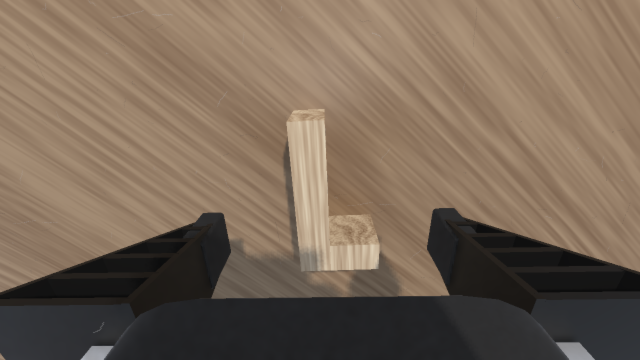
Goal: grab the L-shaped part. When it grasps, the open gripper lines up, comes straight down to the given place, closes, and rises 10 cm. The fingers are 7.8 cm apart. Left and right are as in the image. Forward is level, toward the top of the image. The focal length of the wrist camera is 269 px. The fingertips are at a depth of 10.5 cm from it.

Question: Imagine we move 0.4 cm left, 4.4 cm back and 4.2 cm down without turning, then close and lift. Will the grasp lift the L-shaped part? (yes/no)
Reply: yes

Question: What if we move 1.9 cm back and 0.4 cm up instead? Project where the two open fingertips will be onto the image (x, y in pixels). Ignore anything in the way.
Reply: (231, 276) and (424, 274)
